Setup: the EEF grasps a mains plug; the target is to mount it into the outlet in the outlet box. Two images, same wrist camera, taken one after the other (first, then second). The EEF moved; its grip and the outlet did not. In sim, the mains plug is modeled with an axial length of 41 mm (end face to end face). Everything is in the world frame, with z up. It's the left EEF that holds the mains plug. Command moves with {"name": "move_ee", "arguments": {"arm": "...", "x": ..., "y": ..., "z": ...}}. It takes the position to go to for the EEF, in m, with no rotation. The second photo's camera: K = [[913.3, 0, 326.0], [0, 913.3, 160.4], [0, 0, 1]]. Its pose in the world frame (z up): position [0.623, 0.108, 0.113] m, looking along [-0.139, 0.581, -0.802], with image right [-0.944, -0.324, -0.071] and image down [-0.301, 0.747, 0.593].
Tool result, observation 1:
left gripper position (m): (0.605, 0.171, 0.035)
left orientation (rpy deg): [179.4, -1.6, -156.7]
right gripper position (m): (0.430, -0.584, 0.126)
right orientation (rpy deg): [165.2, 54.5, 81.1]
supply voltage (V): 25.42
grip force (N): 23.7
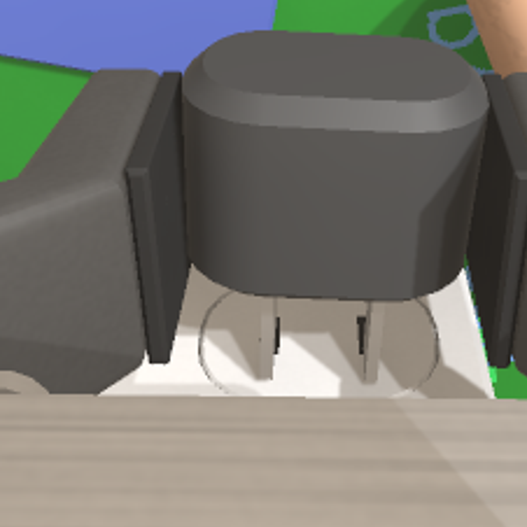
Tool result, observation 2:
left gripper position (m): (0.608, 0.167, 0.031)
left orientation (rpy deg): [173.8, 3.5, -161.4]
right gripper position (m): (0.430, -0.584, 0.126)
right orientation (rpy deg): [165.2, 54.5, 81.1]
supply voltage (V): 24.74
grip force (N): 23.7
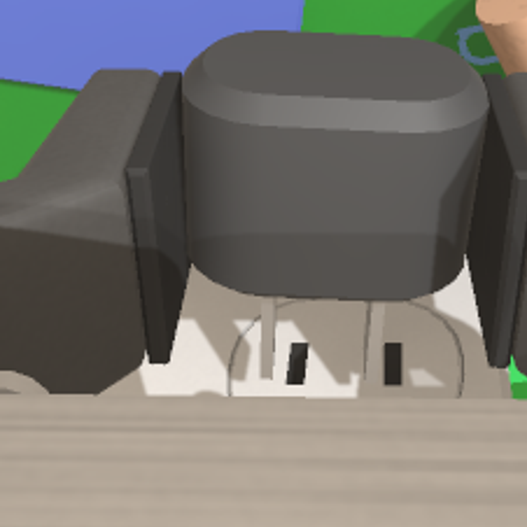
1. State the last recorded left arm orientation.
[173.8, 3.5, -161.4]
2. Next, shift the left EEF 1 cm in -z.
{"name": "move_ee", "arguments": {"arm": "left", "x": 0.608, "y": 0.167, "z": 0.021}}
